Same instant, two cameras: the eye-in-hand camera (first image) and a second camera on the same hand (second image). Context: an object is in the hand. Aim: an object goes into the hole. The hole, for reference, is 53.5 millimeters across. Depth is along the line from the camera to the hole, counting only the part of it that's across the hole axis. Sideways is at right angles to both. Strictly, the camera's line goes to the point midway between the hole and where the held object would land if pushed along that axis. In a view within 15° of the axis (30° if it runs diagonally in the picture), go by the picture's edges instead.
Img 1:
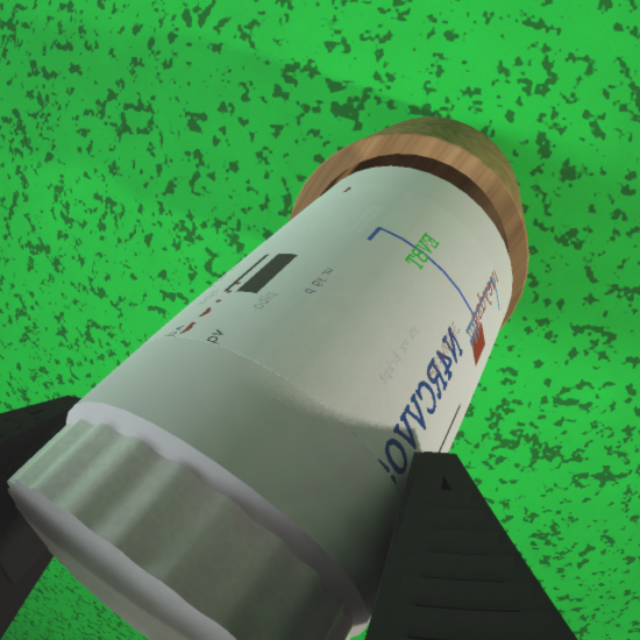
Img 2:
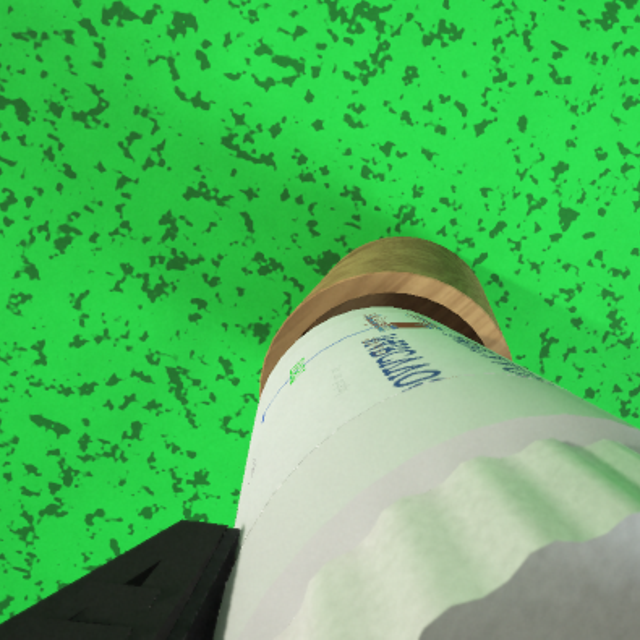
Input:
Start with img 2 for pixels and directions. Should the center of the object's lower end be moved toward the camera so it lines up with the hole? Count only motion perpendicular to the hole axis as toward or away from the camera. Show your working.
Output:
Img 2: leading end at [375, 416], hole at [390, 396]
Img 1: leading end at [408, 264], hole at [403, 257]
Let g be the gap along the axis, d the offset away from img 2's camera, and s the offset to the right in img 2
s ≈ -2.7 mm
In img 2 it looks 4.9 mm out along the axis: 0.43 g + 0.9 d + 0.02 s = 4.9
In img 1 it looks 1.0 mm out along the axis: 0.35 g - 0.82 d + 0.46 s = 1.0
Solving: g = 9.1 mm, d = 1.2 mm
Answer: yes

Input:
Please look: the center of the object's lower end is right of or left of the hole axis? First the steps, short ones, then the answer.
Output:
Leading end at [375, 416], hole at [390, 396]
Gap along the axis ≈ 9.0 mm
Pushed straight in, it lands at [379, 399]
Its miss has a component of 10.9 px left
Scale that way ≈ 4.04 px/mm
Offset = 10.9 / 4.04 = 2.7 mm
Answer: left

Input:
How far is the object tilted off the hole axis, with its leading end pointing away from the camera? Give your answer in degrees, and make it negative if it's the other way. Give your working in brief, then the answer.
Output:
Leading end at [375, 416]
50 mm back along its center line: [431, 527]
If it were straight, that would be at [339, 592]
The difference has a component of 61.9 px toward the camera
At about 6.45 px/mm, that's 61.9 / 6.45 = 9.6 mm
Its tail end leans asin(9.6 / 50) = 11° that way, so its leading end points away from the camera
Answer: 11

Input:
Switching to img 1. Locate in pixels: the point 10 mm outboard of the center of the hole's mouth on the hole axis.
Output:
[396, 270]

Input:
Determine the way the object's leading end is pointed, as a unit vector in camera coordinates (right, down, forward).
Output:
[0.34, -0.42, 0.84]

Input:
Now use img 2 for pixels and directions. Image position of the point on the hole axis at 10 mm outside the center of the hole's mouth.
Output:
[387, 415]

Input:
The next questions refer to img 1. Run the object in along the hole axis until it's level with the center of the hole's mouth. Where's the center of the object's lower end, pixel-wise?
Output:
[413, 253]
